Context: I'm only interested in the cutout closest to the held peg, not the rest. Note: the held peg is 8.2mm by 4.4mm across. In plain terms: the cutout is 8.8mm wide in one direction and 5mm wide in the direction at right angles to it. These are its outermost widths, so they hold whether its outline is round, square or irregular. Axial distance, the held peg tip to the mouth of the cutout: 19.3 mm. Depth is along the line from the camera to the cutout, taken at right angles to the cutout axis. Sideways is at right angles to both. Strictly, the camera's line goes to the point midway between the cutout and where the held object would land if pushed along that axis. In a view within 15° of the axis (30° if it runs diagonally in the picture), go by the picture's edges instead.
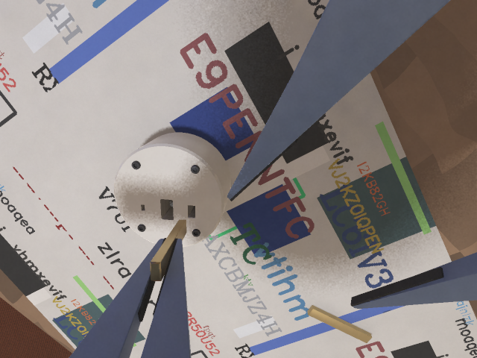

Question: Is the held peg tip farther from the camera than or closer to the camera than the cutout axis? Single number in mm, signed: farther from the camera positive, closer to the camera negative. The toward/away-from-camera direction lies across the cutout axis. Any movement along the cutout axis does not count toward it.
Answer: 0
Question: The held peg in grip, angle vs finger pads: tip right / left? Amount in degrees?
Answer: 0.0 degrees
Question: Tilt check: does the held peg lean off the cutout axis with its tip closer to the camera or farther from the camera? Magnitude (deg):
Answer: farther, 12.4 degrees
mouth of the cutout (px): [191, 211]
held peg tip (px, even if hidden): [182, 225]
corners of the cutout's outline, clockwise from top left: [187, 205], [195, 206], [195, 218], [187, 217]
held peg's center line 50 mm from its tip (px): [161, 262]
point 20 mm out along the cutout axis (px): [182, 226]
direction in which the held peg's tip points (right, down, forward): [0.01, -0.16, 0.99]
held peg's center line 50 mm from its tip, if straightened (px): [150, 281]
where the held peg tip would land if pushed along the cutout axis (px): [191, 211]
